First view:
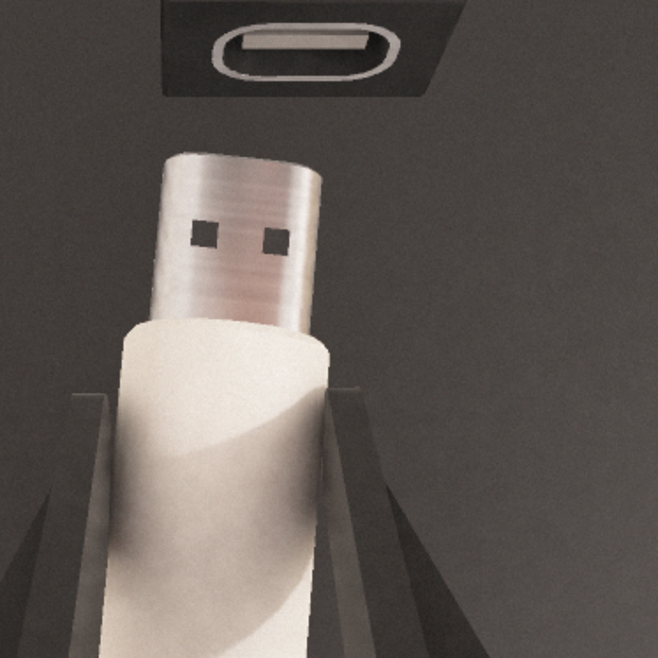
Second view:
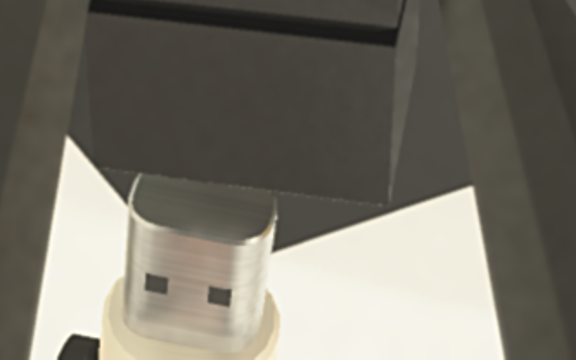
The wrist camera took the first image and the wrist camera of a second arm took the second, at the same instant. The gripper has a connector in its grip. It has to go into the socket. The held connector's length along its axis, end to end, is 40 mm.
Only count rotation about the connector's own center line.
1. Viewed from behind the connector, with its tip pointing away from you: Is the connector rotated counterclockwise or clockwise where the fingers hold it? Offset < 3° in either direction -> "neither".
Clockwise

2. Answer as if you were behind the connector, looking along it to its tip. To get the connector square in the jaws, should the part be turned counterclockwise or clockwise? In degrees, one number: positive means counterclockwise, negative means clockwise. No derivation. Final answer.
+5

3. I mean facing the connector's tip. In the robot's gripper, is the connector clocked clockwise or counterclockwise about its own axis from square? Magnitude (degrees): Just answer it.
5° counterclockwise

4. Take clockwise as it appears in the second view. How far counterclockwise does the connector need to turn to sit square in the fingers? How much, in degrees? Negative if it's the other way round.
-5

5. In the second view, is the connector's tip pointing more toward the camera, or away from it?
Toward
